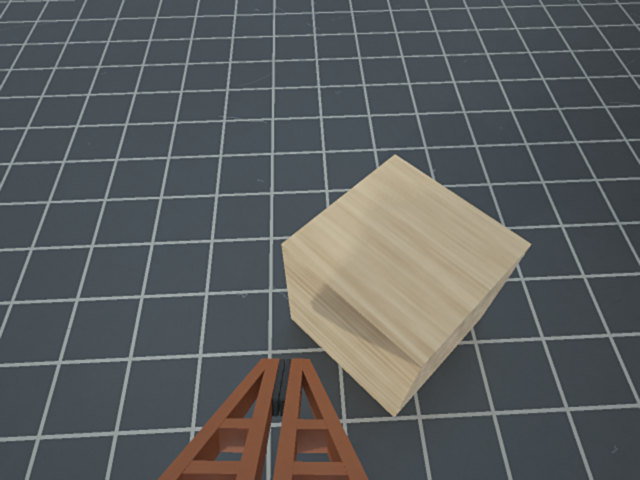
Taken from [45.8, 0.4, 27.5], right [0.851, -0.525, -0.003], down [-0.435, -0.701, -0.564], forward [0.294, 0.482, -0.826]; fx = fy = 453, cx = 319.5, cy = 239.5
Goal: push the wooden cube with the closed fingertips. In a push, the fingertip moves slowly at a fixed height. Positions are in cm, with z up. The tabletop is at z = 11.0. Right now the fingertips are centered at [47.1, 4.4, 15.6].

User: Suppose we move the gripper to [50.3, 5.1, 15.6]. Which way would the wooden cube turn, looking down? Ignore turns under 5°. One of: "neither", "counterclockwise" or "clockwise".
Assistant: neither
